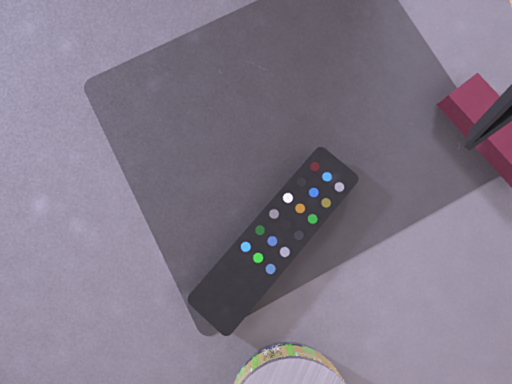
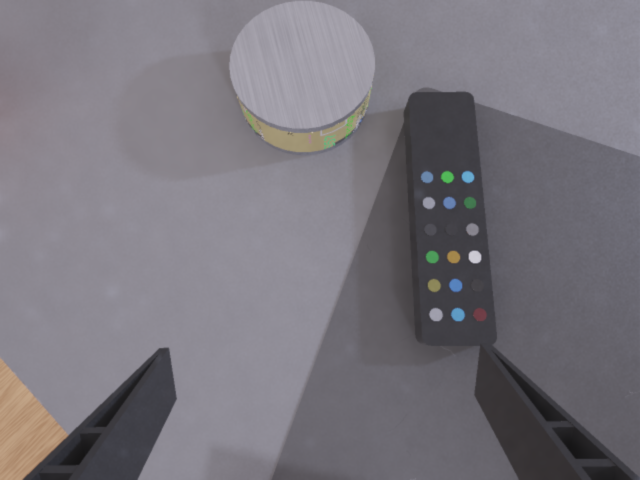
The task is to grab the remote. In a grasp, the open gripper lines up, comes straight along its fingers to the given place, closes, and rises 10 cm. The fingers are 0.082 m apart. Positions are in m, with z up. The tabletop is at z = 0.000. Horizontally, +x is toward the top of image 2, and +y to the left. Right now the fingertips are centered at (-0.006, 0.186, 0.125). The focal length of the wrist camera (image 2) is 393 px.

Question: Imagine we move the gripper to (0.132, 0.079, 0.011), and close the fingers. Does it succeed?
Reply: No.
